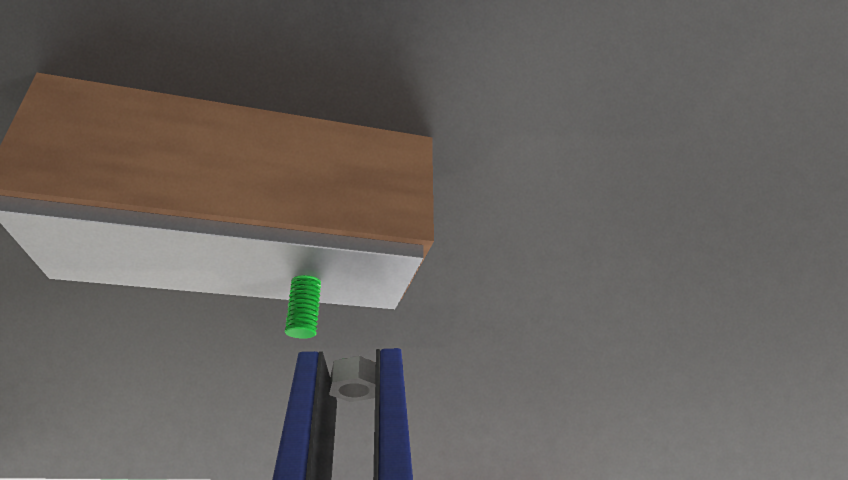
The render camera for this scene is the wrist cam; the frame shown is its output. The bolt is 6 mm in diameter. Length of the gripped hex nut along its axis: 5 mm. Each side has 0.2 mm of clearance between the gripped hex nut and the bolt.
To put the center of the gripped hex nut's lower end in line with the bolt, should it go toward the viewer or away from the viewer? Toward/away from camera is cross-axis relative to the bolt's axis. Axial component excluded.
toward
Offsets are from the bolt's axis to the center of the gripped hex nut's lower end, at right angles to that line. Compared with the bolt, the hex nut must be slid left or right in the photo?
Left
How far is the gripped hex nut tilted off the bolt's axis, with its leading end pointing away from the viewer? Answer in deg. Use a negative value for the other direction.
13
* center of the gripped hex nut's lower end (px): [355, 367]
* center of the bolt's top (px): [300, 333]
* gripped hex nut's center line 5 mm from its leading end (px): [354, 390]
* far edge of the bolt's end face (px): [300, 338]
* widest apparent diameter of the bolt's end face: 32 px
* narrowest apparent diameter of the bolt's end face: 10 px
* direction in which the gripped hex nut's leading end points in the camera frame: [-0.04, -0.75, 0.66]
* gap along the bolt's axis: 2 mm
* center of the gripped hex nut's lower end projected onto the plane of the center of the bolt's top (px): [356, 357]
